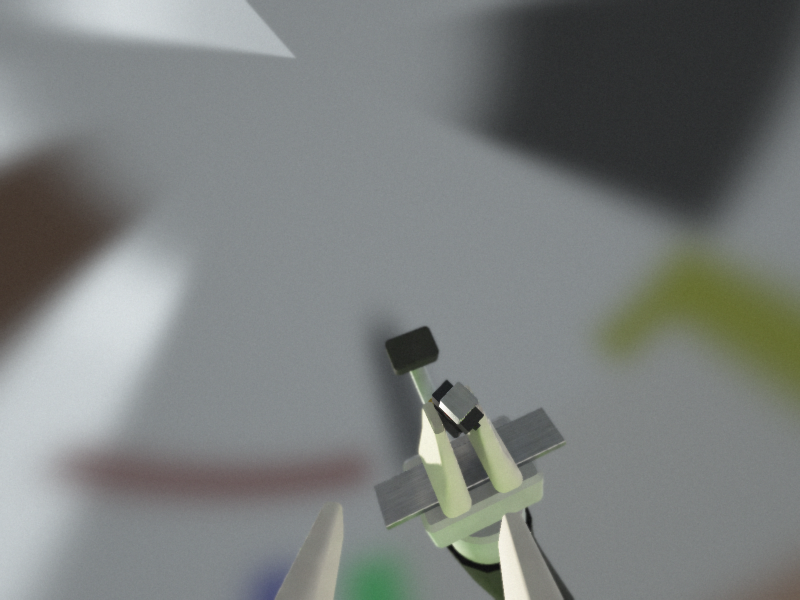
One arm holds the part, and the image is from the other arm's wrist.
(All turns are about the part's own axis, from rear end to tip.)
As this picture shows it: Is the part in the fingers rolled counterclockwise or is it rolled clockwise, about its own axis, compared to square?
Counterclockwise
